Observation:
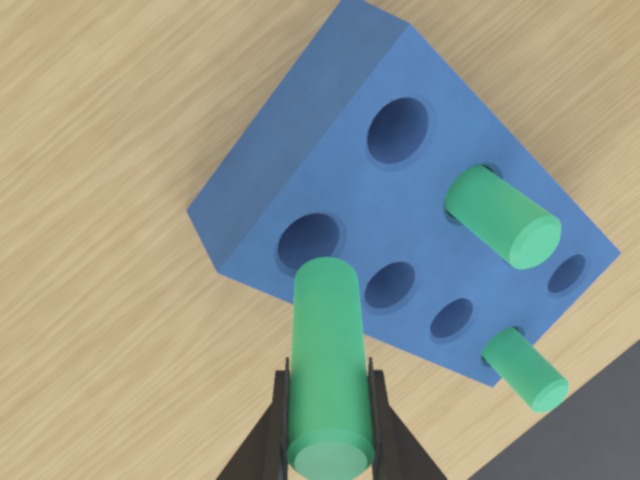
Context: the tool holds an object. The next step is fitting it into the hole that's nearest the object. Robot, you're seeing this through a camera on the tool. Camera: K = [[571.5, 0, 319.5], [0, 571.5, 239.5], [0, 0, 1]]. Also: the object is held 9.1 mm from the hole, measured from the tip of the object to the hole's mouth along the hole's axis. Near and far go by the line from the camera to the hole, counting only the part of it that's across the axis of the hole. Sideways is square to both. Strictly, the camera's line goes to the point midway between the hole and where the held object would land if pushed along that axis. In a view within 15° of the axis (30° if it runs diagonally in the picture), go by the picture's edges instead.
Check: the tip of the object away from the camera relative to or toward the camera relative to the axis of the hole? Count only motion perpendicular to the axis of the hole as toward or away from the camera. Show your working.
Tip at [326, 278], hole at [311, 245]
Gap along the axis ≈ 9.1 mm
Pushed straight in, it lands at [315, 263]
Its miss has a component of 16.4 px away from the camera
Scale that way ≈ 2.09 px/mm
Offset = 16.4 / 2.09 = 7.8 mm
Answer: Away

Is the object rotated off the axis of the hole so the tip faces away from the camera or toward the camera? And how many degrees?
Away, 13°

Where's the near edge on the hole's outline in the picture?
[296, 224]

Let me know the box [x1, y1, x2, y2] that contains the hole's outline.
[279, 216, 341, 273]

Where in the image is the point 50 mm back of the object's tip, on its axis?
[329, 397]

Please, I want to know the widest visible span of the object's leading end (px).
51 px

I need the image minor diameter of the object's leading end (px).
39 px

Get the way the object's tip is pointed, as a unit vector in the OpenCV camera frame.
[-0.01, -0.58, 0.82]

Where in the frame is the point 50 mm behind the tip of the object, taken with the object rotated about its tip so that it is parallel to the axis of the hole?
[404, 385]
